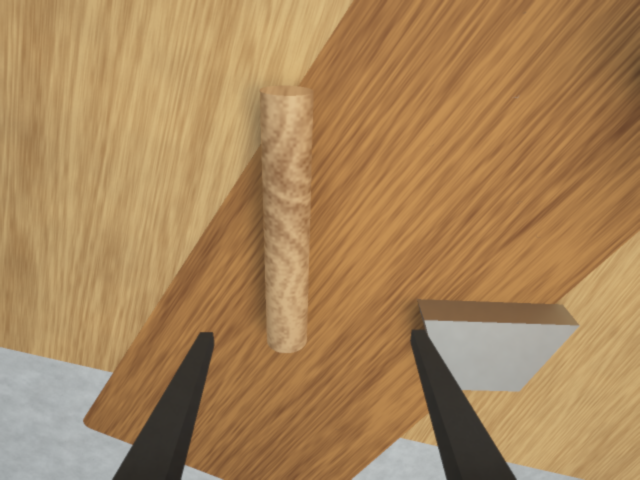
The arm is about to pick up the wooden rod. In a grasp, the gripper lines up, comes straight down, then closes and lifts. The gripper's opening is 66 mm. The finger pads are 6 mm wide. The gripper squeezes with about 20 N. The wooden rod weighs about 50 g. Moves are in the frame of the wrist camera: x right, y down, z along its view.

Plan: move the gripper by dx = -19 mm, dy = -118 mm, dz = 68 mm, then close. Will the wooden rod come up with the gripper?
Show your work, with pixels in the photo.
Open fingertips: (208, 63) and (344, 63)
Their height above the table: 6 mm
Way in: clear.
Between the pads: nothing. They close 8 mm to the side of it.
Answer: No

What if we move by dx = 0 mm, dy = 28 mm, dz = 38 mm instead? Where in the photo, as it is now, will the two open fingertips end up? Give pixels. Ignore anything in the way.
(235, 383) and (392, 380)

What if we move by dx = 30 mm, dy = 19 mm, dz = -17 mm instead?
(302, 413) and (523, 409)

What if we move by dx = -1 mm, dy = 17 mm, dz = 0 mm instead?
(210, 387) and (407, 385)

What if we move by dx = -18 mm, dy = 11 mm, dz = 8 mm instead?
(167, 363) and (354, 361)

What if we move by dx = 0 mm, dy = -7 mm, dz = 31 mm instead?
(232, 301) and (395, 300)

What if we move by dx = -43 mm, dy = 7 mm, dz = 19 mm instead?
(111, 345) and (286, 343)

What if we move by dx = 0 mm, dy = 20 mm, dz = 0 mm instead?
(213, 395) and (410, 392)

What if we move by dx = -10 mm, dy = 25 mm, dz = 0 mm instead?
(182, 411) and (379, 408)
